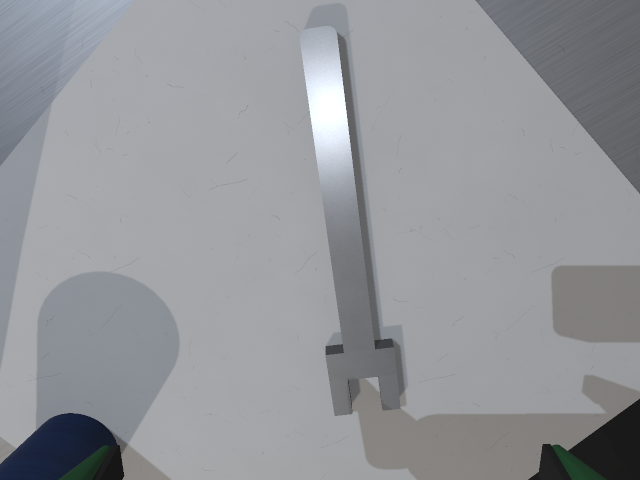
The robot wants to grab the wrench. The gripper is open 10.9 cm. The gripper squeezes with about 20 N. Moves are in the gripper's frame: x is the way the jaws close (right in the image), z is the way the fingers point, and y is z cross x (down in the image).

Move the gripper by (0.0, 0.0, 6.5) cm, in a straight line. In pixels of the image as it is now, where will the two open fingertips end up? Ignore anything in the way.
(185, 339) and (474, 338)

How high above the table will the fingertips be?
9.3 cm

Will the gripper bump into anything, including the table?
No
